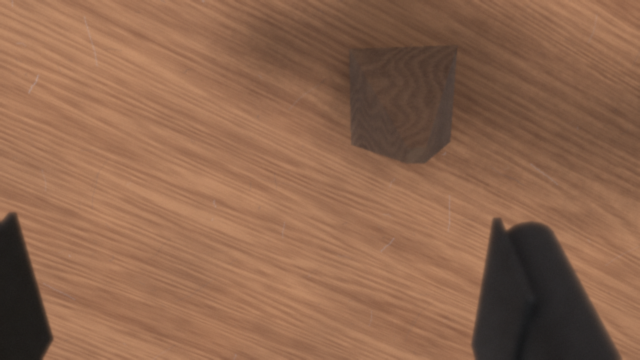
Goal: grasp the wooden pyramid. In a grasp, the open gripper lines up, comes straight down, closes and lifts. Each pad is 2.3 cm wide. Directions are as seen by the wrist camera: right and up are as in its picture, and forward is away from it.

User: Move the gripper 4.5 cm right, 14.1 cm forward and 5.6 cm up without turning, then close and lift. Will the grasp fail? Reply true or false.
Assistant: true
